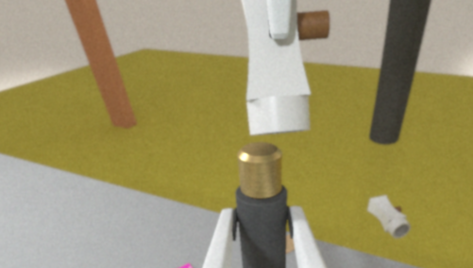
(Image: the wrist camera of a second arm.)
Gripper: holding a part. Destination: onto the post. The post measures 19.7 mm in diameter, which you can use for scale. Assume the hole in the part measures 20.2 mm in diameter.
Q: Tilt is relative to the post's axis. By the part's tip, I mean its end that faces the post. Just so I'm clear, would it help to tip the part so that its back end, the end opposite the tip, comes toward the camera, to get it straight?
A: Yes

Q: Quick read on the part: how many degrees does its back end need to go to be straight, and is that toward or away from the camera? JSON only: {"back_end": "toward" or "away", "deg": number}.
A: {"back_end": "toward", "deg": 21.3}

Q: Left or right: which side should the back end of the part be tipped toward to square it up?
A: Right

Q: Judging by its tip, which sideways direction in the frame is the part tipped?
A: Right

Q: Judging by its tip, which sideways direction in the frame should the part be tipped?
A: Left

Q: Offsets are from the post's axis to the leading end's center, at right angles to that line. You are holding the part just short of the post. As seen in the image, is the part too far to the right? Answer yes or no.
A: Yes

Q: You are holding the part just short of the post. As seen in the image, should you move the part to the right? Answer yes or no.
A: No
